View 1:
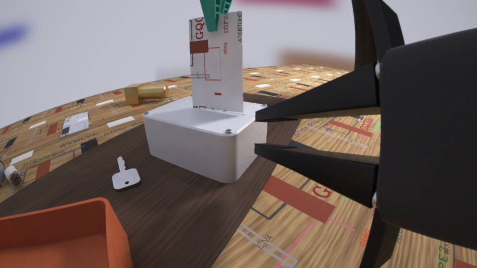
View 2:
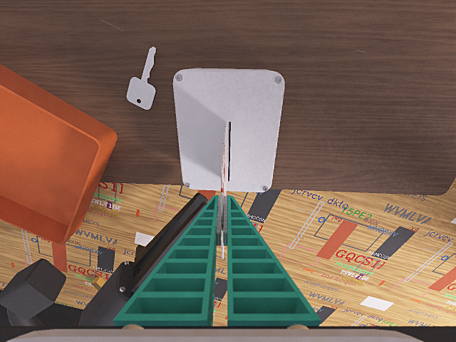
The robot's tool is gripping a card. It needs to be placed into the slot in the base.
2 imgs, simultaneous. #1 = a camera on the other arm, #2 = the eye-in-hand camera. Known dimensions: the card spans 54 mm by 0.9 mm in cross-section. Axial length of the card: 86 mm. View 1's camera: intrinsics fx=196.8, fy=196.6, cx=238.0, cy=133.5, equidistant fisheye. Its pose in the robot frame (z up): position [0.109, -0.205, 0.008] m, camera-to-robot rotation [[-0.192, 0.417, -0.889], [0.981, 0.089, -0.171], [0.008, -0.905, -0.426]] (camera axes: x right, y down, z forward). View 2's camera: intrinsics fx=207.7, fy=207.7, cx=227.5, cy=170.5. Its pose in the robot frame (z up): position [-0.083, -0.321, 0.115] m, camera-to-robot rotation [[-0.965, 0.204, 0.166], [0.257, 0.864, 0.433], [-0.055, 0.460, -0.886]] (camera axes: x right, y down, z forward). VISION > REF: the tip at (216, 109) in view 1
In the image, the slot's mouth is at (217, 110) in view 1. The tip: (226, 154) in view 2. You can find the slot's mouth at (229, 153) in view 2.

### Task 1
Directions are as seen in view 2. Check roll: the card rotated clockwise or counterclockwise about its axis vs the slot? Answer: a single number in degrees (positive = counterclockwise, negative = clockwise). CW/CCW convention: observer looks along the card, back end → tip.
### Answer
1
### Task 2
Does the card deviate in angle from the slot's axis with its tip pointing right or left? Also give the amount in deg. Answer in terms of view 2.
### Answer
2° left
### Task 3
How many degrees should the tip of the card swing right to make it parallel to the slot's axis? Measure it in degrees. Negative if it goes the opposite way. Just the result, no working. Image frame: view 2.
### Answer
2
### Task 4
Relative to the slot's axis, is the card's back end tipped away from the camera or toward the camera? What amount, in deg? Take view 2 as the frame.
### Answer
3° toward
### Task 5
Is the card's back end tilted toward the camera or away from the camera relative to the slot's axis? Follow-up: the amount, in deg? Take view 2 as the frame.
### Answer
3° toward
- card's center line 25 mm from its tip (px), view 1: (215, 82)
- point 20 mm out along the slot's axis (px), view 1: (217, 89)
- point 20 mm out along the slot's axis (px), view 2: (227, 163)
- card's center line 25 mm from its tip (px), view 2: (225, 165)
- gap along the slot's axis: 1 mm
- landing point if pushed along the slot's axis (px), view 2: (226, 153)
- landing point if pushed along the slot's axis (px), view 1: (216, 111)
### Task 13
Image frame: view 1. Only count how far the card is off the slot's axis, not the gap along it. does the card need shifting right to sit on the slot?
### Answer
yes
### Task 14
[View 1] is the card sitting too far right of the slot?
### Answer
no
